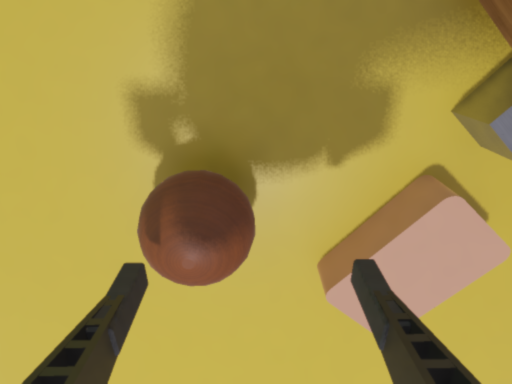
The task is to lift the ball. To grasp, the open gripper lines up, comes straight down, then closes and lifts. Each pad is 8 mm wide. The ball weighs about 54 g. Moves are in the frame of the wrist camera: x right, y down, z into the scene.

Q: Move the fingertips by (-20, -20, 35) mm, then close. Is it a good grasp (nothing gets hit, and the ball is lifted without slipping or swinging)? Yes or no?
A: Yes

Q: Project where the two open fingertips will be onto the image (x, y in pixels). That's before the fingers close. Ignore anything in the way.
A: (130, 211) and (286, 209)

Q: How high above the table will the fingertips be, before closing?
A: 29 mm
